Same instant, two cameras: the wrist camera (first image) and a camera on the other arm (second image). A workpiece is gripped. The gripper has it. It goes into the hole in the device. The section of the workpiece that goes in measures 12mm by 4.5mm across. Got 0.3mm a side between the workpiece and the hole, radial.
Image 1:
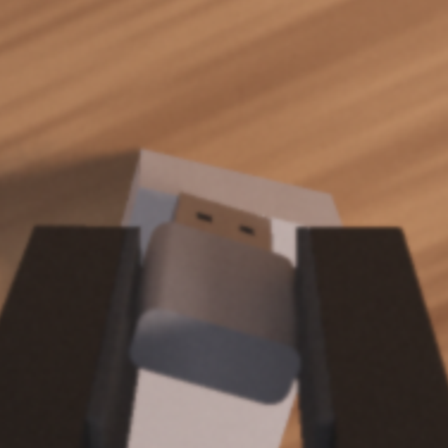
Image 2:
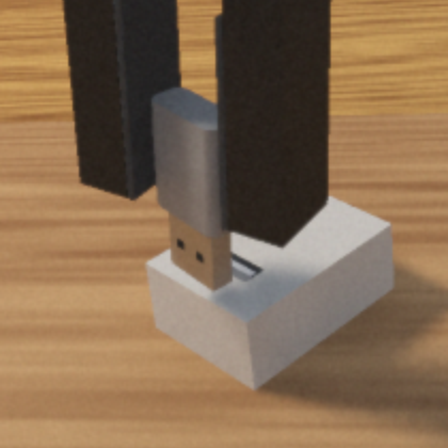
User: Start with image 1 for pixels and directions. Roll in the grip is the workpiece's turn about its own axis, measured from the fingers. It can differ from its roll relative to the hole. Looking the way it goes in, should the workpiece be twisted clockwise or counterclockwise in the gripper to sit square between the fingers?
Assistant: It should be twisted counterclockwise in the gripper.

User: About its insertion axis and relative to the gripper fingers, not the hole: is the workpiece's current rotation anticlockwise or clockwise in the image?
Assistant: clockwise

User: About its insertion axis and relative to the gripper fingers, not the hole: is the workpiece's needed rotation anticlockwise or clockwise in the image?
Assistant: anticlockwise

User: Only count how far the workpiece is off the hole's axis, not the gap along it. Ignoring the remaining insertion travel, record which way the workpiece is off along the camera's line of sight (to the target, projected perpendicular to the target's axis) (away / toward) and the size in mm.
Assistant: Toward, 11.4 mm

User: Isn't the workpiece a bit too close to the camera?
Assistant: Yes

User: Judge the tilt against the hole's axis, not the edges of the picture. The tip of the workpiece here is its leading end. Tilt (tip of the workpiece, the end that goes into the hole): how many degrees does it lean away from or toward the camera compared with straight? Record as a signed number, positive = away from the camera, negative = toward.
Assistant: -2.1°

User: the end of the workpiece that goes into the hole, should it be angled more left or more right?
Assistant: left

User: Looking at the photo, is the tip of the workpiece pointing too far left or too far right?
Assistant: It's pointing too far right.

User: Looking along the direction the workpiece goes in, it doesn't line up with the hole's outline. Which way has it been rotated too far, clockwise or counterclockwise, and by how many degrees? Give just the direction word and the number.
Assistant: clockwise 2.6

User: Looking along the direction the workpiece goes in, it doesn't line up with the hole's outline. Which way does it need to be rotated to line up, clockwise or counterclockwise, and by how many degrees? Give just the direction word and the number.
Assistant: counterclockwise 2.6
